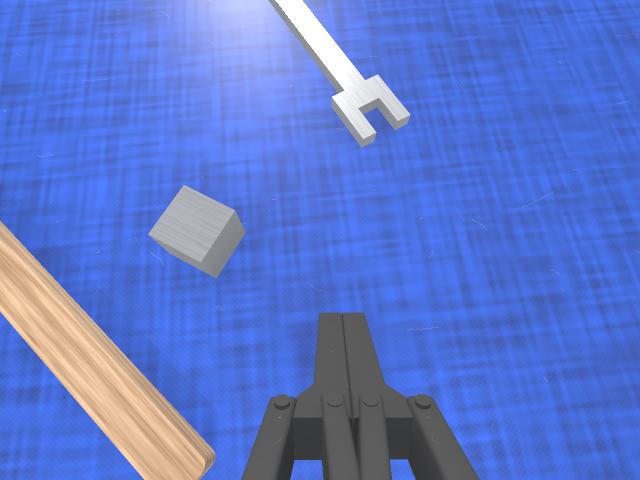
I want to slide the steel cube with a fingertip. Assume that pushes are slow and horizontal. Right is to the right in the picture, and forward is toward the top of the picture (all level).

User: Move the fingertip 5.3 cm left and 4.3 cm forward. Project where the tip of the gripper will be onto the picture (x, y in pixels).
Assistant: (223, 232)

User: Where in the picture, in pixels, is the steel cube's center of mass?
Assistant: (200, 233)

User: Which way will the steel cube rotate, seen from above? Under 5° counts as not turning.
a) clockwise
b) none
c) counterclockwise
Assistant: c
